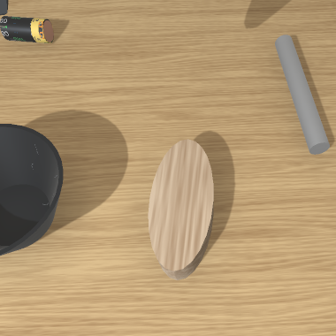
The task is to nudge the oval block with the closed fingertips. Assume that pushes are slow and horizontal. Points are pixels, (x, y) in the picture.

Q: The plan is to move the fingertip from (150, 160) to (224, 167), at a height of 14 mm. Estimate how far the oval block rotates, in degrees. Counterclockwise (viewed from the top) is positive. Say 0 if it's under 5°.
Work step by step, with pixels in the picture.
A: In the picture, it goes mostly right.
The center of mass is at (182, 206).
The push's line passes above the center of mass.
Pushing right, above the center of mass, turns it clockwise.
Answer: -41
